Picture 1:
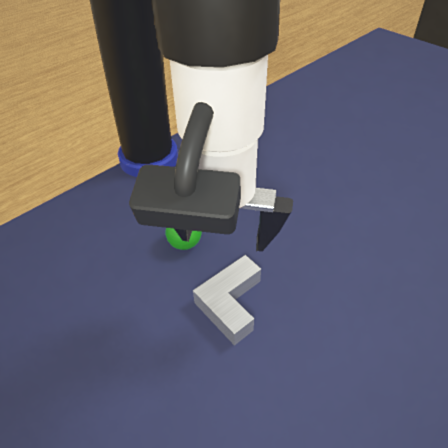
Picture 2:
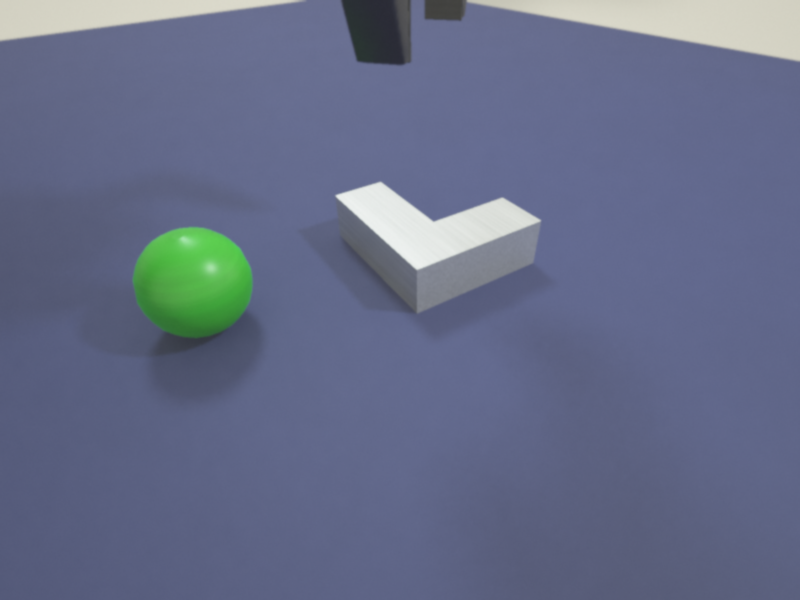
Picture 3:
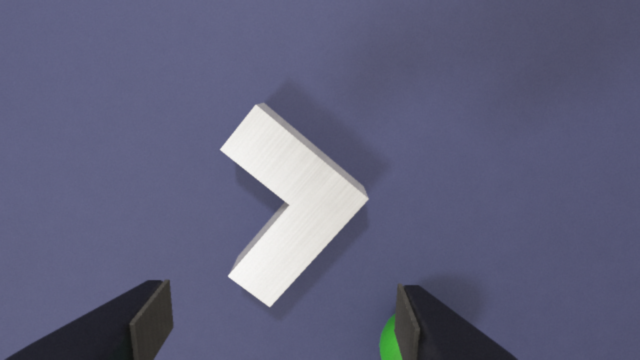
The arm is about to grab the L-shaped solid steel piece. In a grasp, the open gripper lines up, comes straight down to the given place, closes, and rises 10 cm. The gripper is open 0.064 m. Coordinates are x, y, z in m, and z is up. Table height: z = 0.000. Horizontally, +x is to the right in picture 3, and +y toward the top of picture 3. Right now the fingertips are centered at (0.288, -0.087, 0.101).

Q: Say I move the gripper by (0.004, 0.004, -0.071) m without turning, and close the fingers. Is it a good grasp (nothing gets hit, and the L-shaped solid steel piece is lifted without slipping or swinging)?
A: No.
